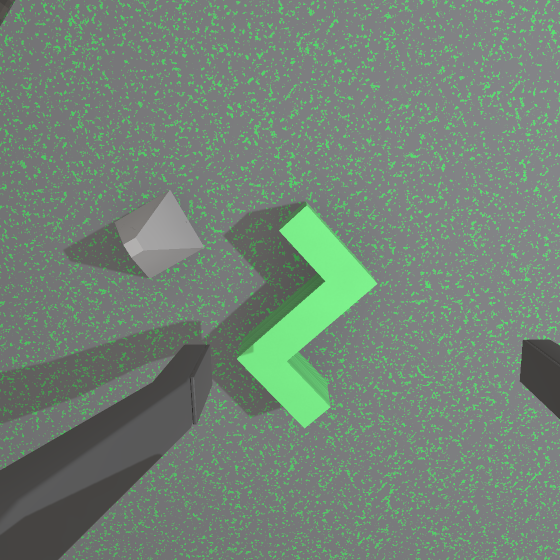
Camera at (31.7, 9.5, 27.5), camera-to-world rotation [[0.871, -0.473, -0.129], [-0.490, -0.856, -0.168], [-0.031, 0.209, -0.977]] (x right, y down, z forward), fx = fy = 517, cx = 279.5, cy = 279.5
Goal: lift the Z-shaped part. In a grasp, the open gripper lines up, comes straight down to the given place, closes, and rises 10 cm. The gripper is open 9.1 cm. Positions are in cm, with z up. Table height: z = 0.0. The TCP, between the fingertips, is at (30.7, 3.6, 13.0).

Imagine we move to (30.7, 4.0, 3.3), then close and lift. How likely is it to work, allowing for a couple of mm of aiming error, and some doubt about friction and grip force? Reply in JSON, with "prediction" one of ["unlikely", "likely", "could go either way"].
{"prediction": "could go either way"}

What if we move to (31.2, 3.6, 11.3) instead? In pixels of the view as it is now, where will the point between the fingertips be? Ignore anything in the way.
(371, 336)

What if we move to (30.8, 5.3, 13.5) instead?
(340, 319)
